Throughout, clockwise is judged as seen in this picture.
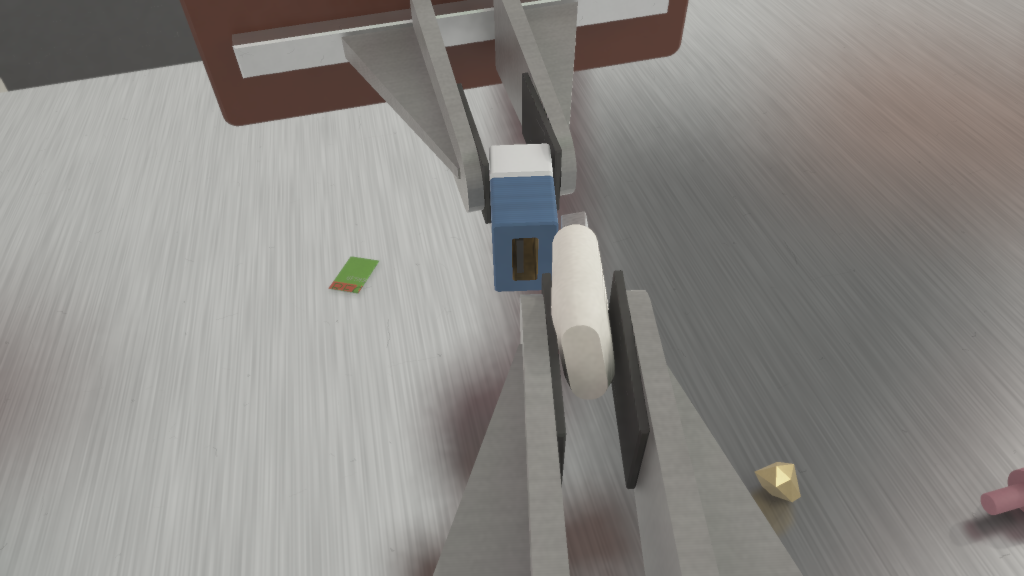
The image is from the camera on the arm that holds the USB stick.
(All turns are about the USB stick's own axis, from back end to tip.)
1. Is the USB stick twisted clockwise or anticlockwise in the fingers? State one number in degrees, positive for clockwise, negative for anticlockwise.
-10

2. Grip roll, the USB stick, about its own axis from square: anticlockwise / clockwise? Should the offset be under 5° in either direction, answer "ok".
Anticlockwise
